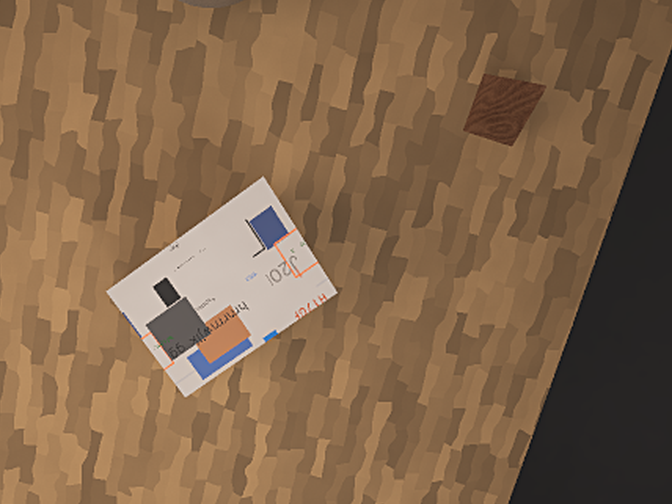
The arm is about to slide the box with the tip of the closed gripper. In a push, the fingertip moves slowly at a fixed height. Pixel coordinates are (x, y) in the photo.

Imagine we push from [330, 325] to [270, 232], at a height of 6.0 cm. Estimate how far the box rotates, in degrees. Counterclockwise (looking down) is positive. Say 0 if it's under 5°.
41
